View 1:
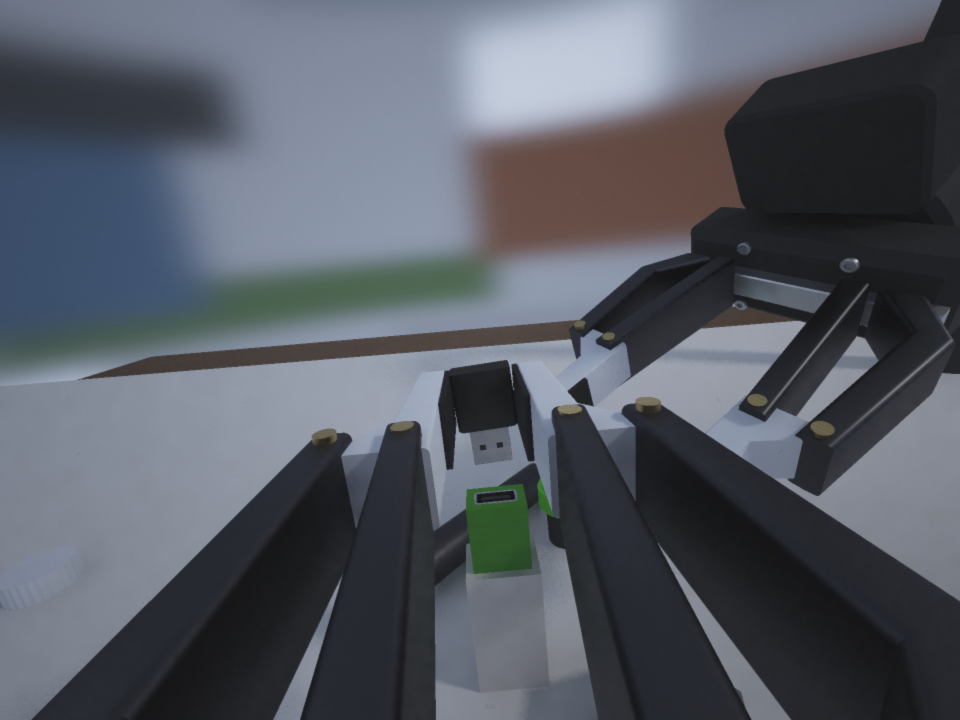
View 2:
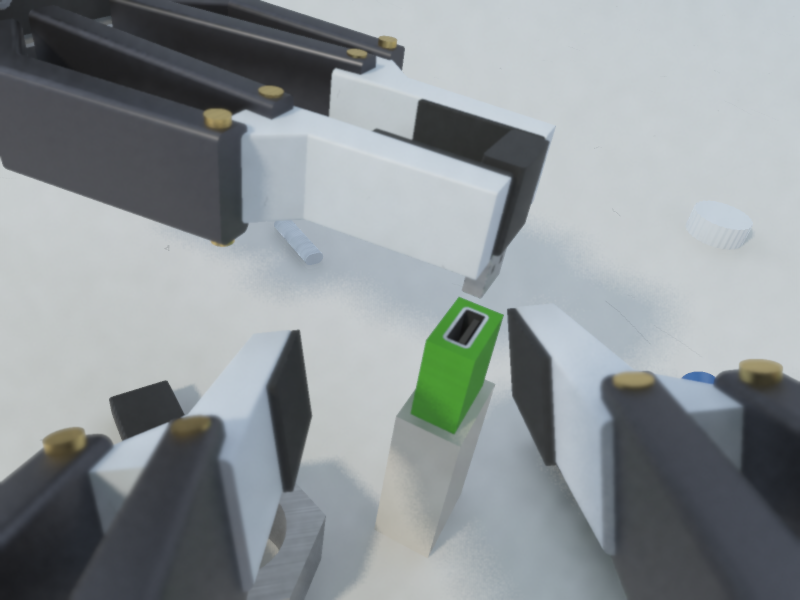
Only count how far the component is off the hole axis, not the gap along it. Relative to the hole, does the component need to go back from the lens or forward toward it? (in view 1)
Forward toward the lens, 0.8 mm.
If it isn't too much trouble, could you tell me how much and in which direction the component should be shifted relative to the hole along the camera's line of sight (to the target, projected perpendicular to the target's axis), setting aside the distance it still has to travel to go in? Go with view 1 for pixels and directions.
0.8 mm toward the camera
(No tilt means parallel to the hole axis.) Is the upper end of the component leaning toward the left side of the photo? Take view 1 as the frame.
Yes
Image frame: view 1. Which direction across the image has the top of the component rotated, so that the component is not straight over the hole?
Left
